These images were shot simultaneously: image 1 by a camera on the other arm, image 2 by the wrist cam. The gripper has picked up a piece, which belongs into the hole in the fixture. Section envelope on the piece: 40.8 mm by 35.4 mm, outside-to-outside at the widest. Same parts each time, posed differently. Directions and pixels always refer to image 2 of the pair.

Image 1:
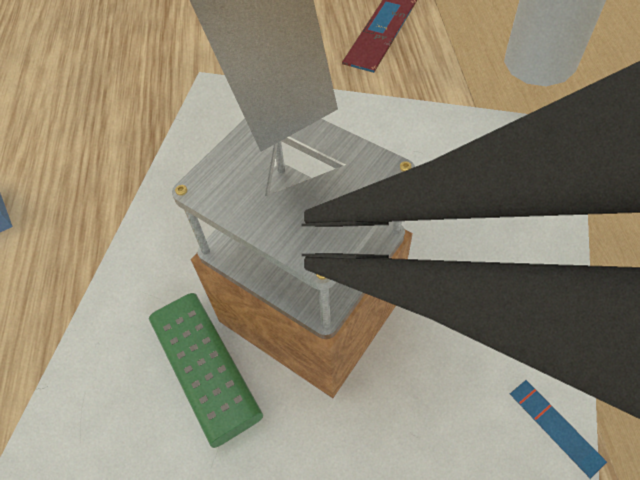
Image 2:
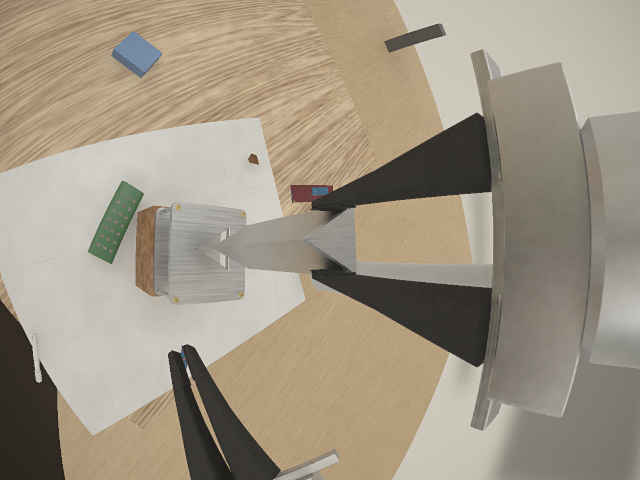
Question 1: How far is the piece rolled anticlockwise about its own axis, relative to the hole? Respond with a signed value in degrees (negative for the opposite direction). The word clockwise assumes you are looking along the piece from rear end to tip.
+2

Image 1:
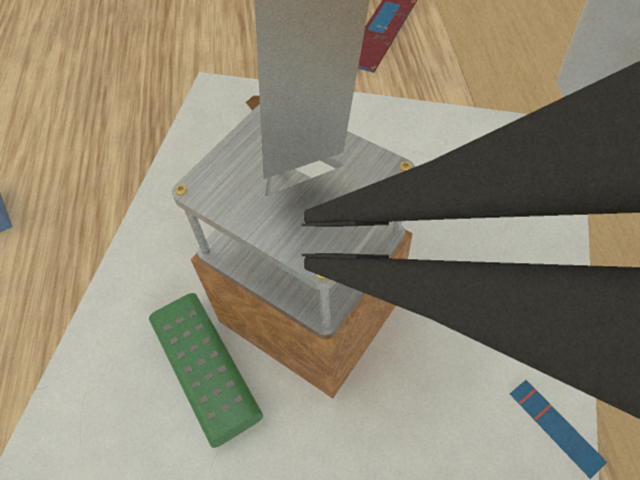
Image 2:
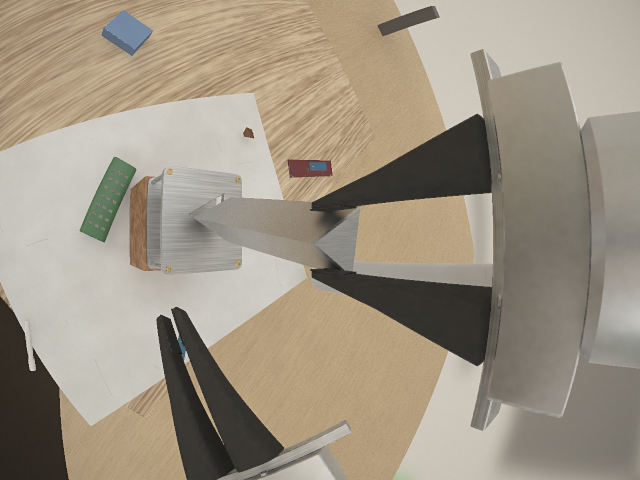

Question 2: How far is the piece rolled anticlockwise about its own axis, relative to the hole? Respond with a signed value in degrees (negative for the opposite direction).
-1

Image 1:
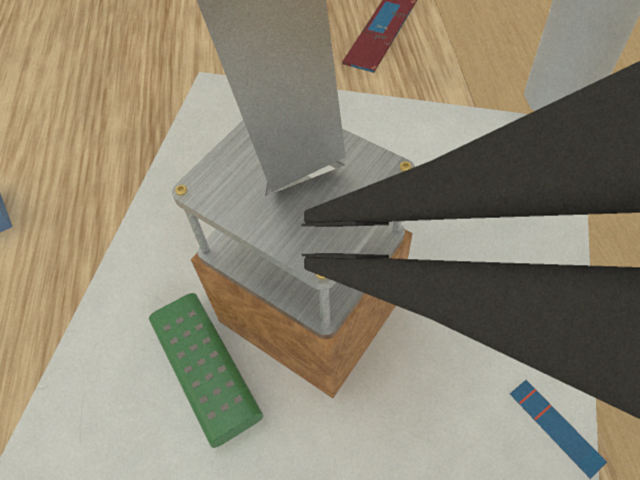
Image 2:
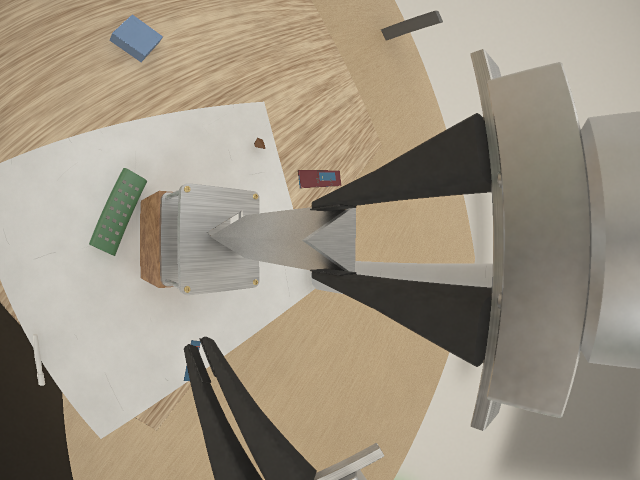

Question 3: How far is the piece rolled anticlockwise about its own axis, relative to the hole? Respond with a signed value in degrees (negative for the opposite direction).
0
